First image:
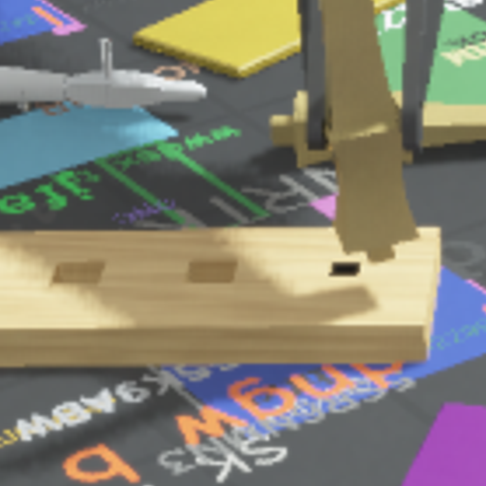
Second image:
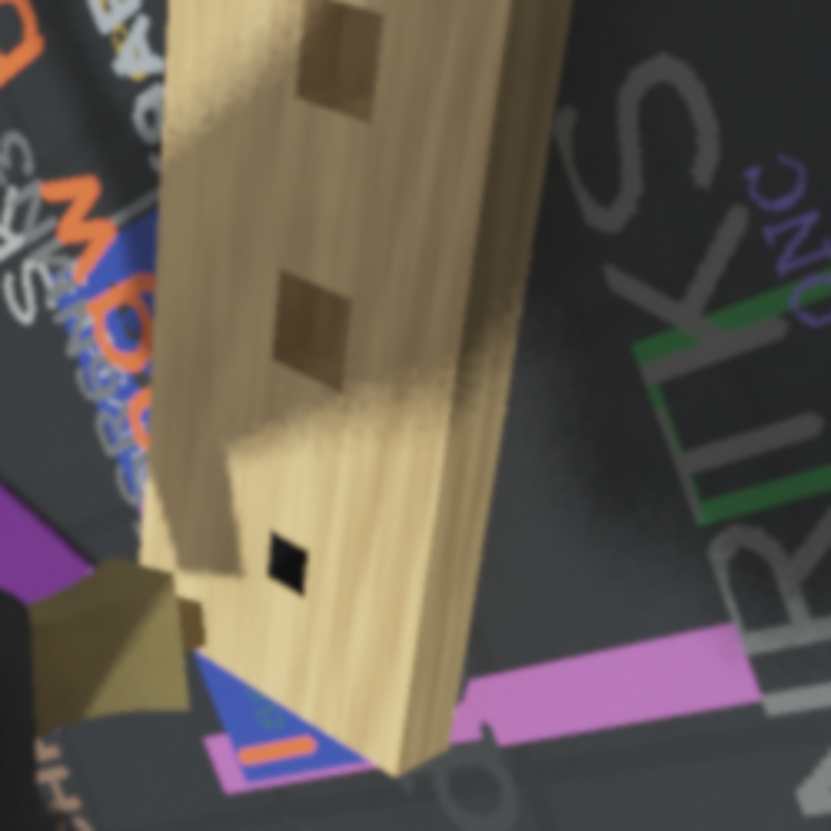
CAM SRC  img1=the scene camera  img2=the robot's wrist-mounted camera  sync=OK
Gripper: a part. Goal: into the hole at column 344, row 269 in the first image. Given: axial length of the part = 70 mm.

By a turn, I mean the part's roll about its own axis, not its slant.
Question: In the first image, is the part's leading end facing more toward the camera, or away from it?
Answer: away
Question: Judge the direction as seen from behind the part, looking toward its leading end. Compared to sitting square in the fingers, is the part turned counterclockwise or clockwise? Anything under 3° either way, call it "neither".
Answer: counterclockwise
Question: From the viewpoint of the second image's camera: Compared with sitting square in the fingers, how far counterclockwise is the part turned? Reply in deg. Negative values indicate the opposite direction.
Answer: 18
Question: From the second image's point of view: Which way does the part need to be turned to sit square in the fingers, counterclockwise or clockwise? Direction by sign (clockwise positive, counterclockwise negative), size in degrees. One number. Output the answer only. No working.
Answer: 18
